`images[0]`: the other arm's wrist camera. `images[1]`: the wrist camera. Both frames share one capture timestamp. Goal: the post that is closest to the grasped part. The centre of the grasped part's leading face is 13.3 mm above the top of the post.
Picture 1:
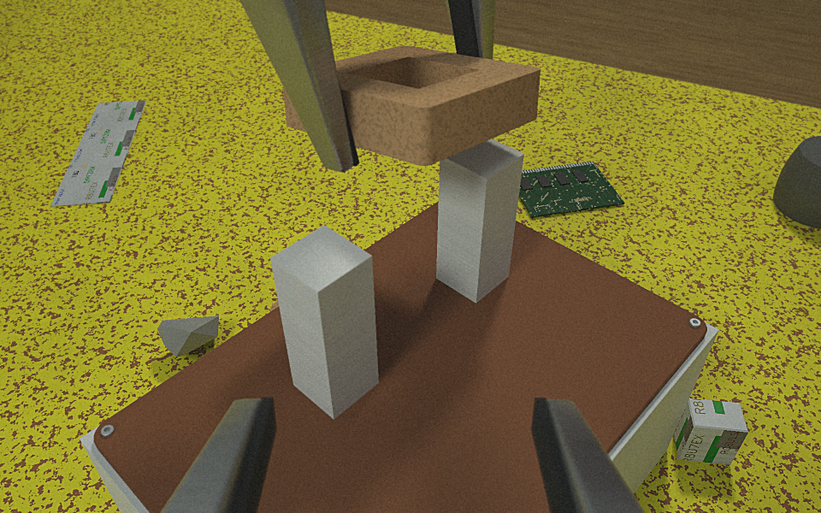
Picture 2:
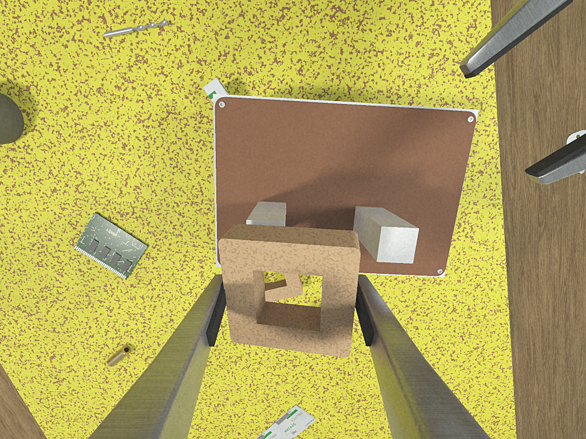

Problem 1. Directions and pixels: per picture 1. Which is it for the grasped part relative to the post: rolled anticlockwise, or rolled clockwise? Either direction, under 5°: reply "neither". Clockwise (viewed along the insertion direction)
neither

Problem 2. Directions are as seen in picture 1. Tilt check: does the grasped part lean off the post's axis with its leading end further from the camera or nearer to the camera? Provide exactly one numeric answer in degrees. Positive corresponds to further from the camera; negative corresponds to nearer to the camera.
-13

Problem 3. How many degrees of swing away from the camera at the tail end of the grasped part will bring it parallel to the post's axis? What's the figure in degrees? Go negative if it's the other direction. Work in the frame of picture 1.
-13
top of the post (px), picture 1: (482, 154)
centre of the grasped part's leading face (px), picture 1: (413, 122)
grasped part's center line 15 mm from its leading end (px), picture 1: (412, 78)
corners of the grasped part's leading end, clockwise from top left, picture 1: (282, 125), (404, 89), (540, 118), (425, 167)
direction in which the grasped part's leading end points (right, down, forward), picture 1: [0.01, 0.88, 0.47]
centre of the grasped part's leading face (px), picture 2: (293, 280)
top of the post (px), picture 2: (265, 239)
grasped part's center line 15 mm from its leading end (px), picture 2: (288, 298)
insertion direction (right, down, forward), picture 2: [-0.01, -0.24, 0.97]
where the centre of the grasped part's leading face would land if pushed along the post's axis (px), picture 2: (292, 269)
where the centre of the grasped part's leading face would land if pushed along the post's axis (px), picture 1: (413, 154)

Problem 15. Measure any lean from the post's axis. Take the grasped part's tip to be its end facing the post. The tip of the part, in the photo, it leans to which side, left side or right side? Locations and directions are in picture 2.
right

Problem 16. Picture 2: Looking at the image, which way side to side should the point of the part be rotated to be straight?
Left
